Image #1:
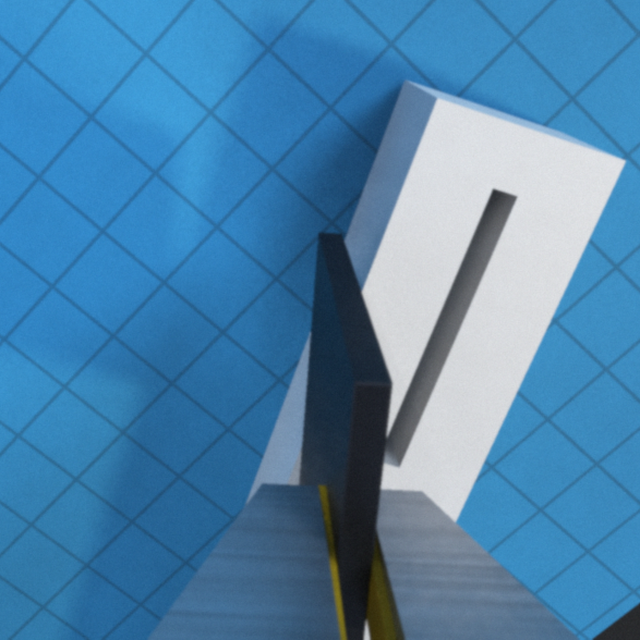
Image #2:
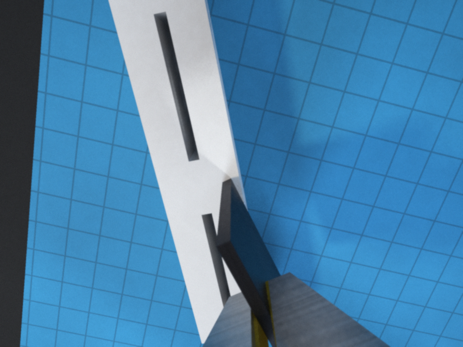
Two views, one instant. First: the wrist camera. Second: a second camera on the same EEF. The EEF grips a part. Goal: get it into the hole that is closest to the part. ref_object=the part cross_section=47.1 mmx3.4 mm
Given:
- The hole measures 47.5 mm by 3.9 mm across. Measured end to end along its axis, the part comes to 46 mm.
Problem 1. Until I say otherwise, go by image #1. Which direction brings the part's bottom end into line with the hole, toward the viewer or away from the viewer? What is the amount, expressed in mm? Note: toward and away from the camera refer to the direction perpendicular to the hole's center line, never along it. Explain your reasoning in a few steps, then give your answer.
Image #1: leading end at [318, 377], hole at [443, 335]
Image #2: leading end at [254, 234], hole at [219, 269]
Let g be the gap along the axis, d the offset away from image #1's camera, and s the offset to the right in image #1
s ≈ -20.2 mm
In image #1 it looks -2.8 mm out along the axis: 0.47 g + 0.87 d + 0.16 s = -2.8
In image #2 it looks -13.4 mm out along the axis: 0.55 g - 0.51 d + 0.66 s = -13.4
Solving: g = 0.2 mm, d = 0.4 mm
Answer: 0.4 mm toward

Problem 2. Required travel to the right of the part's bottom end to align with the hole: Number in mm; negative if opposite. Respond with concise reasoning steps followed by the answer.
Leading end at [318, 377], hole at [443, 335]
Gap along the axis ≈ 0.1 mm
Pushed straight in, it lands at [318, 376]
Its miss has a component of 132.0 px to the left
Scale that way ≈ 6.54 px/mm
Offset = 132.0 / 6.54 = 20.2 mm
Answer: 20.2

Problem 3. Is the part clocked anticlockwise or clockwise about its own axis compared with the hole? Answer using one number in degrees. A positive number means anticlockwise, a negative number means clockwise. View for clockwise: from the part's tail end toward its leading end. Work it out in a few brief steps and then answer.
Across its leading end, its midline runs from [307, 376] to [329, 377]
Matched to the hole, that would run from [307, 374] to [328, 380]
So it's rolled about 15° anticlockwise
Answer: 15

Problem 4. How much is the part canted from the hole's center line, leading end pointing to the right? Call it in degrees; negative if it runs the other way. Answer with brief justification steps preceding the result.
Leading end at [318, 377]
30 mm back along its center line: [336, 499]
If it were straight, that would be at [336, 499]
The difference has a component of 0.0 px to the left
At about 8.49 px/mm, that's 0.0 / 8.49 = 0.0 mm
Its tail end leans asin(0.0 / 30) = 0° that way
Answer: 0
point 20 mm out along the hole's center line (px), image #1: [479, 402]
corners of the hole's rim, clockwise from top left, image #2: [201, 214], [211, 213], [235, 319], [226, 320]
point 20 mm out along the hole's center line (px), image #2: [217, 304]
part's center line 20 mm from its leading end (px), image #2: [259, 264]
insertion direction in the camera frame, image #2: [0.01, -0.28, 0.96]
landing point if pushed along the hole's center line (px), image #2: [254, 234]

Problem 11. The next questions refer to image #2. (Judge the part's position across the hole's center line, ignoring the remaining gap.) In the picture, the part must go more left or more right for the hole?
More left

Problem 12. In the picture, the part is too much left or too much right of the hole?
Too much right
